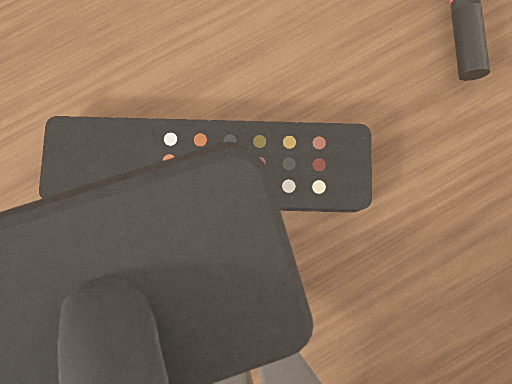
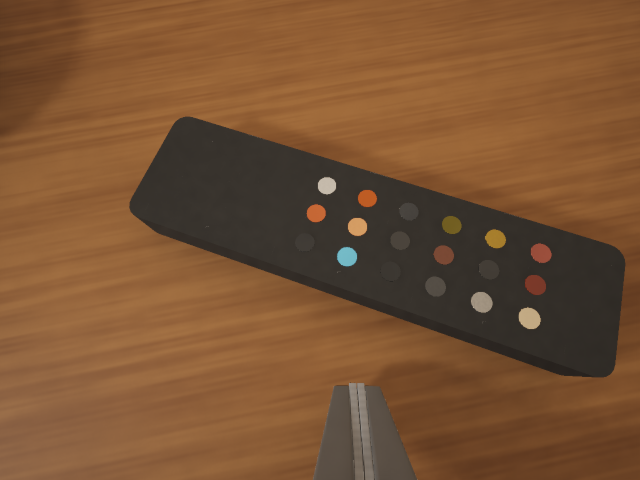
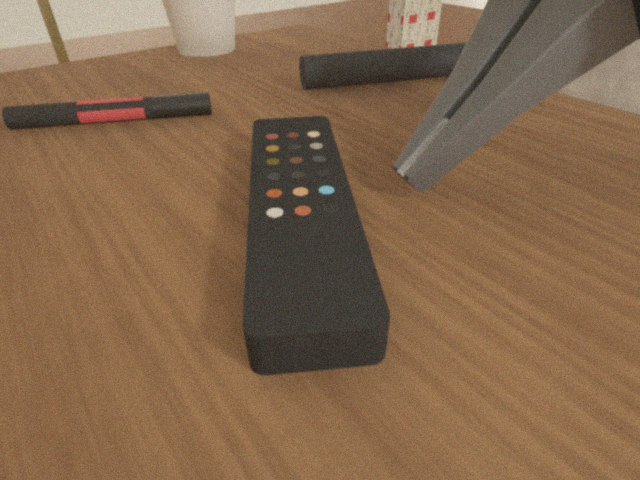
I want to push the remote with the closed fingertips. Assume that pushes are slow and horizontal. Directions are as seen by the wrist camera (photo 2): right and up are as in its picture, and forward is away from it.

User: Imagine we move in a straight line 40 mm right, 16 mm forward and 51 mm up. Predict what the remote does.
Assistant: It slides, and turns counterclockwise by about 25° (seen from above).
